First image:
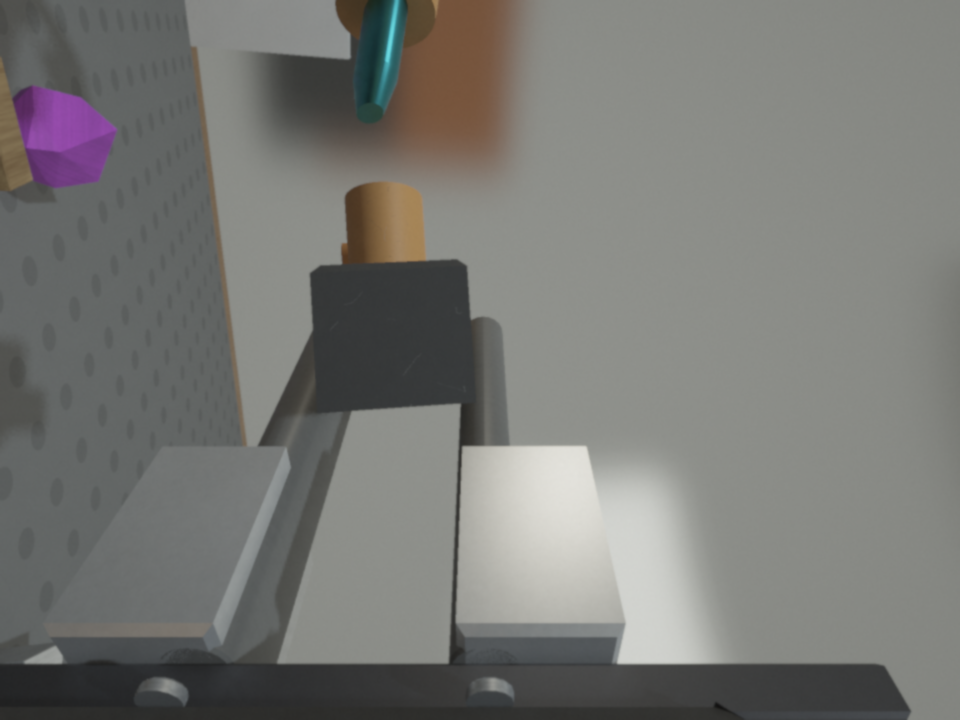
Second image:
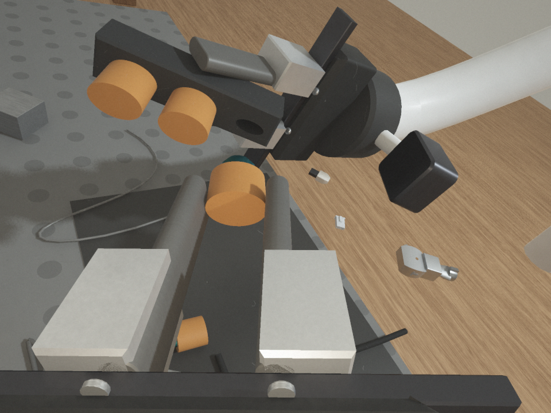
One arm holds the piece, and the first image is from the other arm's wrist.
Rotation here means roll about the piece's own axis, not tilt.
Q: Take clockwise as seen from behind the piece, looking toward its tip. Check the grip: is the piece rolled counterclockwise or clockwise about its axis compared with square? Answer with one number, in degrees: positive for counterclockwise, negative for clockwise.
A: -8
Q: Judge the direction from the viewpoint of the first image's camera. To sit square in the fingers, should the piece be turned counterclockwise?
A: no
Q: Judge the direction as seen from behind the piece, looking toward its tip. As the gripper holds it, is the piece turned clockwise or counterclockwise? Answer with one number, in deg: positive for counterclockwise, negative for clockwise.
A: -8
